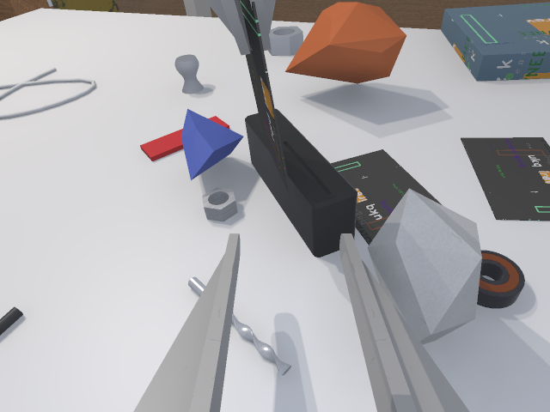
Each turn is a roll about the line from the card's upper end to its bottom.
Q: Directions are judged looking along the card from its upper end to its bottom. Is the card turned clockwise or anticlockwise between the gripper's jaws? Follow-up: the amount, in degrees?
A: 11 degrees anticlockwise
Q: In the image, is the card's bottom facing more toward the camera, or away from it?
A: away
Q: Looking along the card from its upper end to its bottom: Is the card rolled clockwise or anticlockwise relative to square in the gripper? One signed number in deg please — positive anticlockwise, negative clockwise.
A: 11
